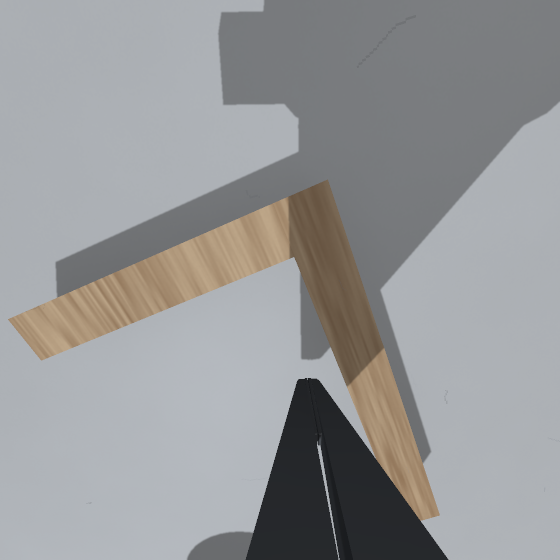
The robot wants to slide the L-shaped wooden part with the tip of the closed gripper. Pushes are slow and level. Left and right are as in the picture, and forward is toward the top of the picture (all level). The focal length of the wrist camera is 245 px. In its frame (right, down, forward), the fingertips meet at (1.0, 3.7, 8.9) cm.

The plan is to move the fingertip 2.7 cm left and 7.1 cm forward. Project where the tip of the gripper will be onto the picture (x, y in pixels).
(218, 169)

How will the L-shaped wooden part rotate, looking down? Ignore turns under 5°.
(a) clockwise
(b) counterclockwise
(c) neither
c
